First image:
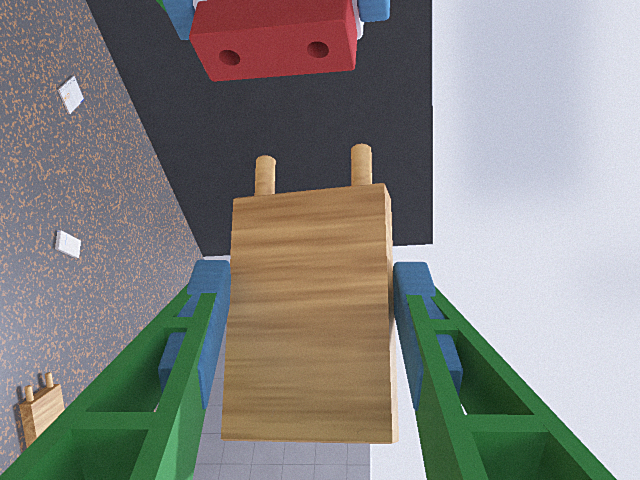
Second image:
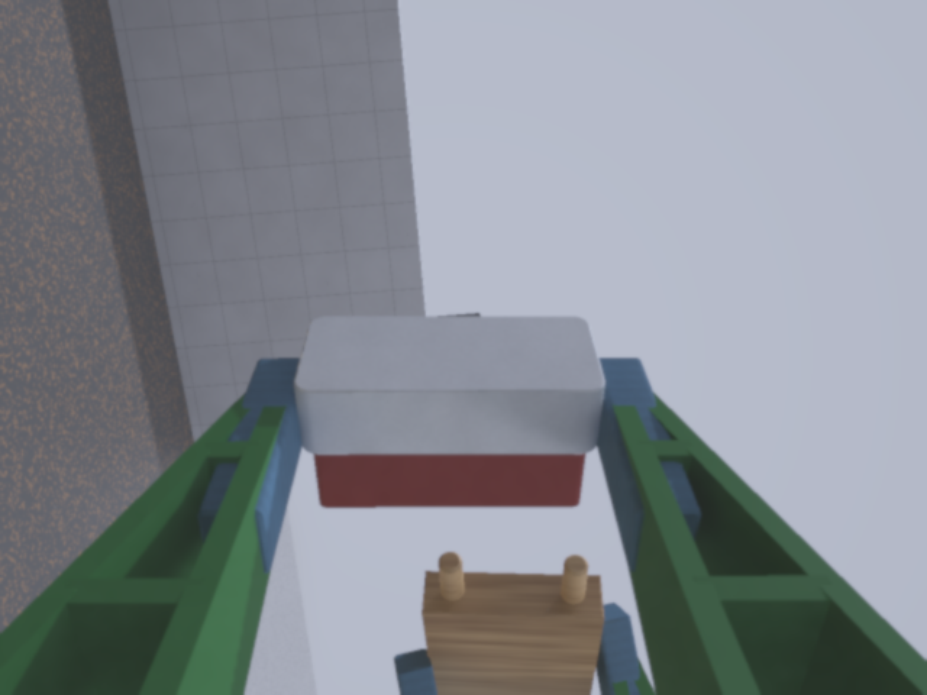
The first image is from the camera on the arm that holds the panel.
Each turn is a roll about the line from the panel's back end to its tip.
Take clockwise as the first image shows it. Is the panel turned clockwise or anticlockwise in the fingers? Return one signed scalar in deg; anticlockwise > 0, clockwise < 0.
16
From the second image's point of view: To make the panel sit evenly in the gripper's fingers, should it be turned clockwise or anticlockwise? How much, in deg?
Anticlockwise, 16°
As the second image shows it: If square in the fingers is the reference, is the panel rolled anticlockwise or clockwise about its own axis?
Clockwise
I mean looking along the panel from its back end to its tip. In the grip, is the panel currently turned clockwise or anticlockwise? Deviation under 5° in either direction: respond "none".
Anticlockwise
